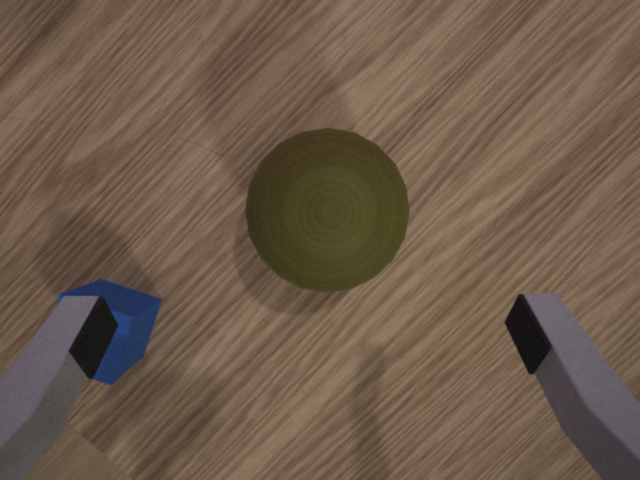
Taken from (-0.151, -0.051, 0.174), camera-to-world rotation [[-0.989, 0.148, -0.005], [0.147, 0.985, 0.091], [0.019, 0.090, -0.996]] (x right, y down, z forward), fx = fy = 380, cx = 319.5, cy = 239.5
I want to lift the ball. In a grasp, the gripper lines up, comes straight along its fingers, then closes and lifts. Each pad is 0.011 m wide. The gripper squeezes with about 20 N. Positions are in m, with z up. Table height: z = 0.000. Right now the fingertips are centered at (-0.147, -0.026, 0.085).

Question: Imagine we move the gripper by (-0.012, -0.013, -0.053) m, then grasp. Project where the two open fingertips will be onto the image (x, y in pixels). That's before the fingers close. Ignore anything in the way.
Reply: (209, 232) and (465, 231)

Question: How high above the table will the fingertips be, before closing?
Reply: 0.032 m

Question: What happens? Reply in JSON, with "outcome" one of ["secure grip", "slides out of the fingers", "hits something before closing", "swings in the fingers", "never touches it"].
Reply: {"outcome": "secure grip"}
